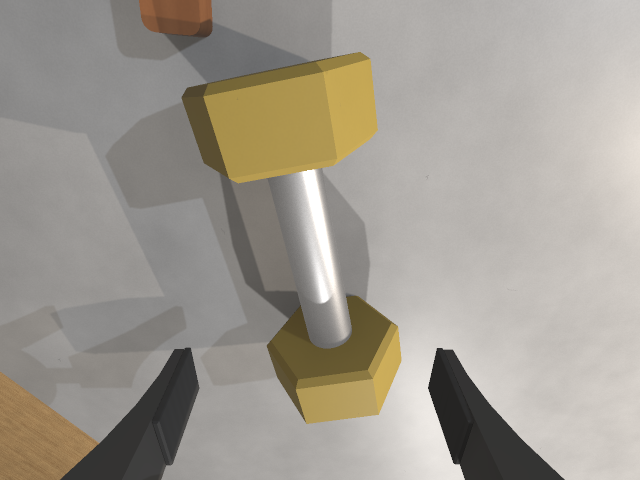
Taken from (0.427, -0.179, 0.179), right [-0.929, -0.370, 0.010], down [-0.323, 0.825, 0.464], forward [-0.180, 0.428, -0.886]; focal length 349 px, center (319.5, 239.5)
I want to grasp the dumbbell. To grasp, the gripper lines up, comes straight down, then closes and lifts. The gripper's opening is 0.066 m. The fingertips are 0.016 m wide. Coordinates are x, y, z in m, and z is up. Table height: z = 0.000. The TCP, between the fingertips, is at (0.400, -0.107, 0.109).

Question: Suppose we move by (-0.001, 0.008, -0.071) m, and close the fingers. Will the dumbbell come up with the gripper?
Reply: No.

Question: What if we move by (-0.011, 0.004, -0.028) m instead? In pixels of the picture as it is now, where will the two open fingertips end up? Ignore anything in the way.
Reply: (248, 321) and (429, 321)

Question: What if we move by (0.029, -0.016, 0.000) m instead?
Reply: (90, 293) and (360, 294)

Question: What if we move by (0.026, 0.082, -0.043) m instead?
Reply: (132, 397) and (271, 397)

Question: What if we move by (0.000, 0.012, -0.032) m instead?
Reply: (214, 321) and (390, 322)

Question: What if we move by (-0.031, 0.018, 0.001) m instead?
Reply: (279, 433) and (488, 432)

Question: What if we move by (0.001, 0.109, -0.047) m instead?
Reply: (176, 435) and (301, 435)

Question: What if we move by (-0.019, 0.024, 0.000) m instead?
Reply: (240, 433) and (446, 433)
